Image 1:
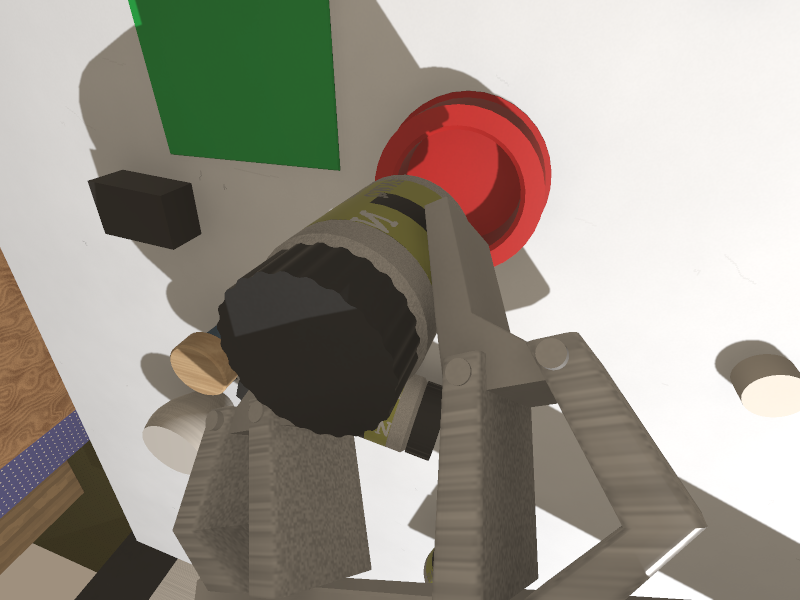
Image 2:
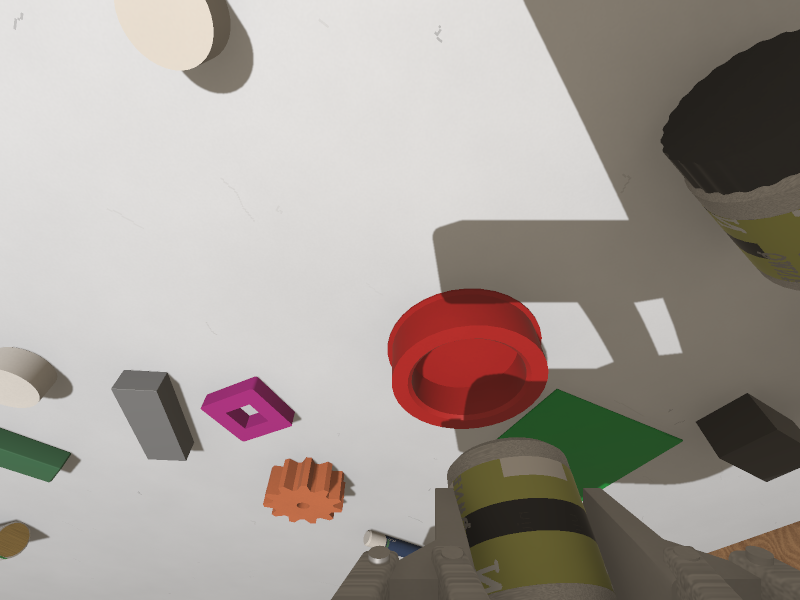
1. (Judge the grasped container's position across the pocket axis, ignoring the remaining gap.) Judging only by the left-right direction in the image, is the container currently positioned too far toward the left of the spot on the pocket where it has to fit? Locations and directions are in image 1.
Yes
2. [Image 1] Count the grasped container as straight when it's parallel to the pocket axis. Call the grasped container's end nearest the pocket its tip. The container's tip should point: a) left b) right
a
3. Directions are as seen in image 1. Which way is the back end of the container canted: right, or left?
It's canted left.
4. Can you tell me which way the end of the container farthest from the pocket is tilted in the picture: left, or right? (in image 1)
Left
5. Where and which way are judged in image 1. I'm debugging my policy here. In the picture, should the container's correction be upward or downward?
Upward
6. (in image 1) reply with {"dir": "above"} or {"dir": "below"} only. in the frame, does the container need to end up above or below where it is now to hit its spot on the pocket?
{"dir": "above"}
